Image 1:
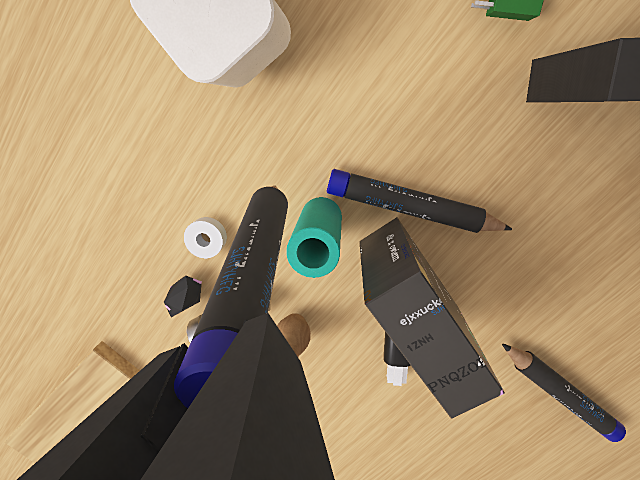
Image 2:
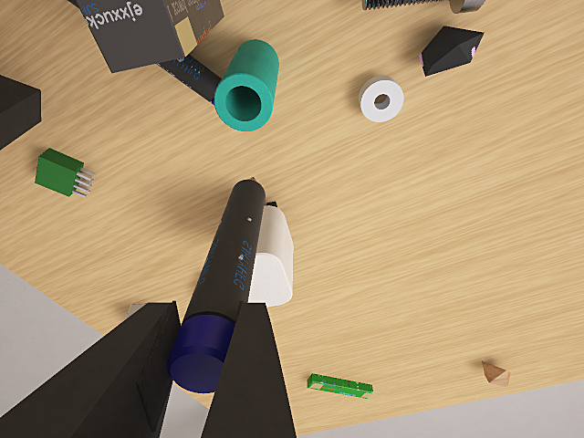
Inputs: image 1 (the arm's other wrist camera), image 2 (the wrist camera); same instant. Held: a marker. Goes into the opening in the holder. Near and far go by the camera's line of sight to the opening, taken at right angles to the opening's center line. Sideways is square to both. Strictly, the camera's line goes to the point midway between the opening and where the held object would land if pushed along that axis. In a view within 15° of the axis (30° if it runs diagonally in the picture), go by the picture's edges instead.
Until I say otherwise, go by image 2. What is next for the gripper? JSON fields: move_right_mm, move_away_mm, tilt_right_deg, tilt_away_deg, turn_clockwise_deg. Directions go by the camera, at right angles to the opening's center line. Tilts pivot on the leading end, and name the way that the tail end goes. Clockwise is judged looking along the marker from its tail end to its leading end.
{"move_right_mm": -11.1, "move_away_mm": -30.9, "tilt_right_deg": 2, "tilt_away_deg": 10, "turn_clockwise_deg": 0}
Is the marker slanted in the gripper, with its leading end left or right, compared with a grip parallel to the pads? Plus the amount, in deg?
0°
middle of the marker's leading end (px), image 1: (274, 186)
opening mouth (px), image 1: (312, 253)
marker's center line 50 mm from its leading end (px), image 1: (256, 247)
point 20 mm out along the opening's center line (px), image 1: (308, 272)
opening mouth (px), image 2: (243, 104)
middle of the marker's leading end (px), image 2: (253, 178)
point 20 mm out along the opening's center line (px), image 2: (236, 125)
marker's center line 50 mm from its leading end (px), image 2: (237, 236)
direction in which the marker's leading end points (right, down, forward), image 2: [0.00, -0.48, 0.88]
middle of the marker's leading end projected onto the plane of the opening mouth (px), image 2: (253, 176)
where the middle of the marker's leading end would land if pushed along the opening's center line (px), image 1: (275, 185)
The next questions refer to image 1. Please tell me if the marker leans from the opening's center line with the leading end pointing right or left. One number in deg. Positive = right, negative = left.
-7
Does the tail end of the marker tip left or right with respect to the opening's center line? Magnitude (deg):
right, 7°
